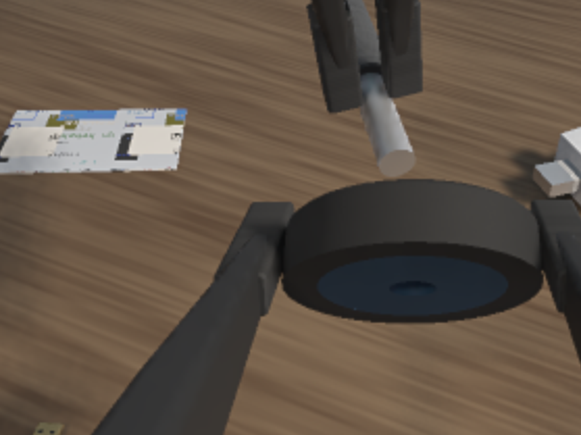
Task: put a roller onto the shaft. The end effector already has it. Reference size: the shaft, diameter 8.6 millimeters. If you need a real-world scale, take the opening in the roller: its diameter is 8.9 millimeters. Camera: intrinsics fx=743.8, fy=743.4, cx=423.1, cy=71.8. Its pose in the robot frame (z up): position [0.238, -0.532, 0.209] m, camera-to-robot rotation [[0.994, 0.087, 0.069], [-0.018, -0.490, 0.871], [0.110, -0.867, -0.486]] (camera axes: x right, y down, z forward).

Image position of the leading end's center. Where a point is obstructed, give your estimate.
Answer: (412, 230)

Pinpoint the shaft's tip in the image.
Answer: (397, 163)

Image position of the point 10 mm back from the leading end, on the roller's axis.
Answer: (412, 281)

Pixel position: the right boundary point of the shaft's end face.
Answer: (415, 156)

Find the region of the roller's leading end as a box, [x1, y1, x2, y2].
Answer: [287, 177, 537, 271]

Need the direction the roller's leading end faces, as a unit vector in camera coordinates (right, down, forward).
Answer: [-0.01, -0.83, 0.55]

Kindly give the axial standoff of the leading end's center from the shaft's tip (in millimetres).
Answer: 25.9 mm

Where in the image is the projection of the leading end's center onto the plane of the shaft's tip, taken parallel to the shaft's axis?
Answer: (380, 141)

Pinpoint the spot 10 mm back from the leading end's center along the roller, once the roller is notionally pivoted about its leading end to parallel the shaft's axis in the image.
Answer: (427, 272)

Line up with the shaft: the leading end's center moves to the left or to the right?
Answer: Right

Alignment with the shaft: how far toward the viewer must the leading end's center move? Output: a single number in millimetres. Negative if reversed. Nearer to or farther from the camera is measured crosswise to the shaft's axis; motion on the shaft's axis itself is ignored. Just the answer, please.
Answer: -8.5

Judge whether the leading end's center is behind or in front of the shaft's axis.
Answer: In front

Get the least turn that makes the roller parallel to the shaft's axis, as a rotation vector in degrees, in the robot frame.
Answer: [-19, -7, 12]

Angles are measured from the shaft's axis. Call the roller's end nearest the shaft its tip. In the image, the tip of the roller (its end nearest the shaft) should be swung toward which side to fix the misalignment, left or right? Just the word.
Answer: left

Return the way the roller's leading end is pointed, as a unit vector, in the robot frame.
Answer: [-0.05, 0.89, 0.45]

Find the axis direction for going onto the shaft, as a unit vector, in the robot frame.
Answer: [-0.28, 0.95, 0.13]

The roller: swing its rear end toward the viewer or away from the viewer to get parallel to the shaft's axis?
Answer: Toward
